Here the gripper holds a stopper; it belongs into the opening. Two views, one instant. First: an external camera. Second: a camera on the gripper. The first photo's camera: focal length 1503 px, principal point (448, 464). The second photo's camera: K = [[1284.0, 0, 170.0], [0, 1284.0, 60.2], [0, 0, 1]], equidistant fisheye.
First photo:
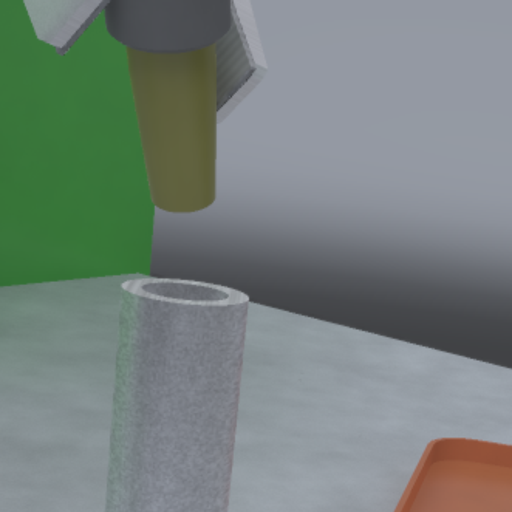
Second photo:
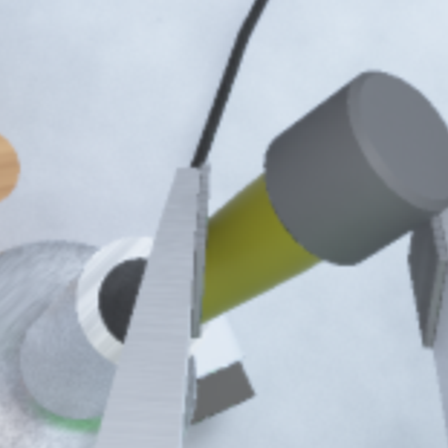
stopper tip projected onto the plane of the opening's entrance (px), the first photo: (175, 288)

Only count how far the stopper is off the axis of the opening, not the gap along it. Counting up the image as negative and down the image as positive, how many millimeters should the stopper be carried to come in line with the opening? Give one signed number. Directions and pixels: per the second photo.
-2.8 mm
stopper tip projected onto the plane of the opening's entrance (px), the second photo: (143, 321)
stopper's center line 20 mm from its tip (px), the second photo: (266, 234)
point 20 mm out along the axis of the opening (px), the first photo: (195, 173)
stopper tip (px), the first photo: (183, 196)

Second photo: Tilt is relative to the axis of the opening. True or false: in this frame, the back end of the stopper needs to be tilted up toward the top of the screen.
False
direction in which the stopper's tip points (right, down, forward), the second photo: [-0.60, 0.52, 0.60]
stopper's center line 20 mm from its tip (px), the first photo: (174, 86)
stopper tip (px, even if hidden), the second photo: (173, 296)
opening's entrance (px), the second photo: (144, 303)
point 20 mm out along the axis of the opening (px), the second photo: (183, 269)
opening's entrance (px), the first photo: (185, 291)
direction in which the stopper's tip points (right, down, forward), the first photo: [-0.04, 0.76, 0.65]
